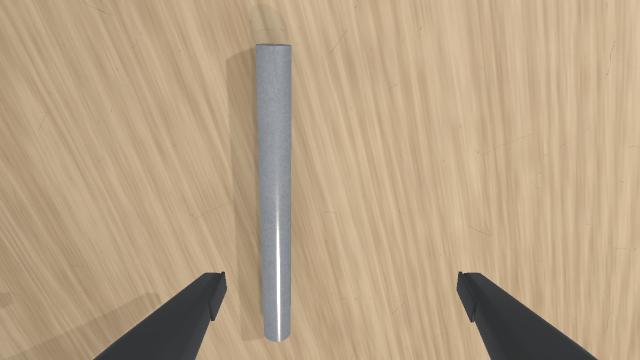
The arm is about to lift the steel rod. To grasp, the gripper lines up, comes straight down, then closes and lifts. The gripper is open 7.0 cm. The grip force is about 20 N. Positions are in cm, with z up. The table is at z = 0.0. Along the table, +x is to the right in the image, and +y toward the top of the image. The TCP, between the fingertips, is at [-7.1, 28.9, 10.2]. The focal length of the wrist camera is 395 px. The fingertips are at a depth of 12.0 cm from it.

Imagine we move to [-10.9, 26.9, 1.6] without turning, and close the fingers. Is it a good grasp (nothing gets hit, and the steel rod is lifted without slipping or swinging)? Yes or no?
No

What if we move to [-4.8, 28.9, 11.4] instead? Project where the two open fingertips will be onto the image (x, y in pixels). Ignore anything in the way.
[296, 309] and [556, 310]

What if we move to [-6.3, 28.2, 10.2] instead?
[254, 301] and [481, 302]

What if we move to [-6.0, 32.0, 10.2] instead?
[258, 187] and [516, 185]

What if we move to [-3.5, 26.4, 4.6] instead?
[340, 253] and [495, 252]

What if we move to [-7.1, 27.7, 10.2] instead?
[229, 312] and [452, 313]

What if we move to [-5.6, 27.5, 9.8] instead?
[279, 309] and [496, 310]
